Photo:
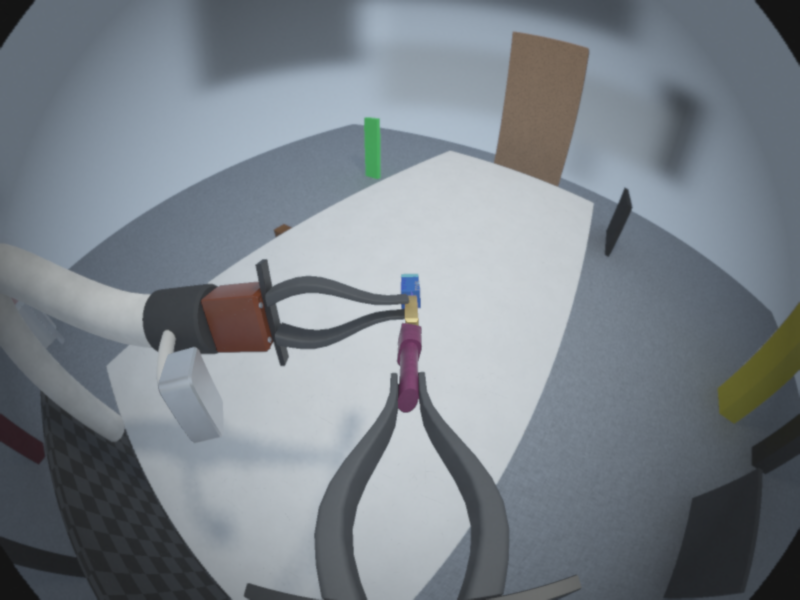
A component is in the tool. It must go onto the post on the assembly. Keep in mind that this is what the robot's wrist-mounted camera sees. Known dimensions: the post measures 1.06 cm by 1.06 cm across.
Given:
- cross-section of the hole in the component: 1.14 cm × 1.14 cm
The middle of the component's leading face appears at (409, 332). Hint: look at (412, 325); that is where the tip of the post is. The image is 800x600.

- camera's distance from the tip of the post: 22.2 cm
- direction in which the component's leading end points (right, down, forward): [0.06, -0.41, 0.91]
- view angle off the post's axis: 29°
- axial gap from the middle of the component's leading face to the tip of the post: 11 mm
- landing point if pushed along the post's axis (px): (409, 325)

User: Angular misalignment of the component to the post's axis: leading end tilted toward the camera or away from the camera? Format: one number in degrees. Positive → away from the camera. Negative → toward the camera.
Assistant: -1

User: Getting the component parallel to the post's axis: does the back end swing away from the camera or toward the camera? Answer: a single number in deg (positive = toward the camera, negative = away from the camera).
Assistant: 1

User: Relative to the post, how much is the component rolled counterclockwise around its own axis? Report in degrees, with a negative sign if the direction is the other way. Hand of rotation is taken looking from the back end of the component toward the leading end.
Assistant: -13

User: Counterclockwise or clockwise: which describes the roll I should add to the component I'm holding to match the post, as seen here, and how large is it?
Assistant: Counterclockwise, 13°.

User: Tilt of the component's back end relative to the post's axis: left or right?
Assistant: left

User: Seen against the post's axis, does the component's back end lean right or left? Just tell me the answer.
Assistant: left

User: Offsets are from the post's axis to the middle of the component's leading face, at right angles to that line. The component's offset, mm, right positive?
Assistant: -2 mm

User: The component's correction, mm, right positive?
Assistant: 2 mm

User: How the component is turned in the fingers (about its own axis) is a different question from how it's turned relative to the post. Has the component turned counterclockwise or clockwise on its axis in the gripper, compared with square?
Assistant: clockwise

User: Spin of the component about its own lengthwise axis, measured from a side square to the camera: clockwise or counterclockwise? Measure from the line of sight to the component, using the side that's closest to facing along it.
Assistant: clockwise
